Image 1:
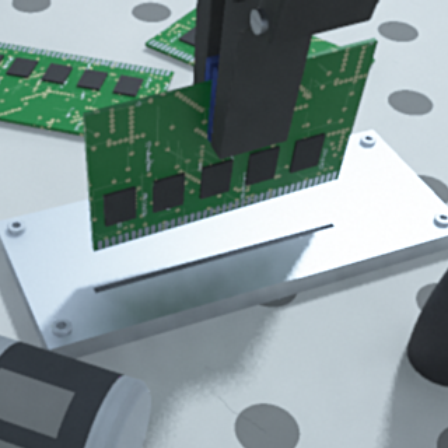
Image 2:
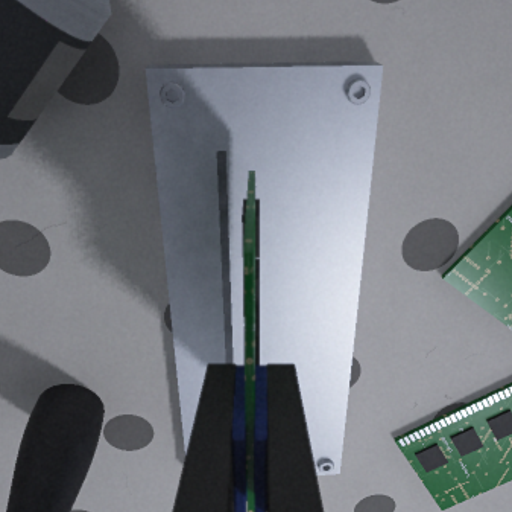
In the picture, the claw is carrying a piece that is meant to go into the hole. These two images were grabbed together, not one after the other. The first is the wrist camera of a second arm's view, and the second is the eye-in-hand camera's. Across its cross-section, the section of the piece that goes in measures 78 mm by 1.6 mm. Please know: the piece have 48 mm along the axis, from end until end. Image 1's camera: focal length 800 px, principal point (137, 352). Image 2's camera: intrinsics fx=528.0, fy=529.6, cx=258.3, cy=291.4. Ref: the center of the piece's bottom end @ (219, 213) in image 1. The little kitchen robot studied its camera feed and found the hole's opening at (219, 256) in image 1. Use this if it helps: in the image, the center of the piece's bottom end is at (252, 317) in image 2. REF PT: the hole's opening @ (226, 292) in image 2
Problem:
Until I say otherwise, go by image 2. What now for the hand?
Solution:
Swing the piece's tail end 5 deg right and 3 deg to the far side, pivoting on its leading end. Shift the piece 6.4 mm left and 2.3 mm to the near side. Then guide it straight in.
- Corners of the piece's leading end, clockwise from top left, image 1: (97, 246), (330, 178), (333, 181), (99, 250)
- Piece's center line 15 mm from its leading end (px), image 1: (223, 175)
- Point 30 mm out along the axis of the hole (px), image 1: (230, 175)
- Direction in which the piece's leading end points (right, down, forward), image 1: [0.00, 0.55, 0.83]
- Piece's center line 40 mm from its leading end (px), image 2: (250, 419)
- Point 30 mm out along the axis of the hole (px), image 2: (230, 357)
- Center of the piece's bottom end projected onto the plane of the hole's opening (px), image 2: (250, 296)
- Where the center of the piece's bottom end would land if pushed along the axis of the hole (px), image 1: (215, 240)
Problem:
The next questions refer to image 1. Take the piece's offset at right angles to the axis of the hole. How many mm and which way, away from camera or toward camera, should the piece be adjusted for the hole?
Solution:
6.6 mm toward the camera.
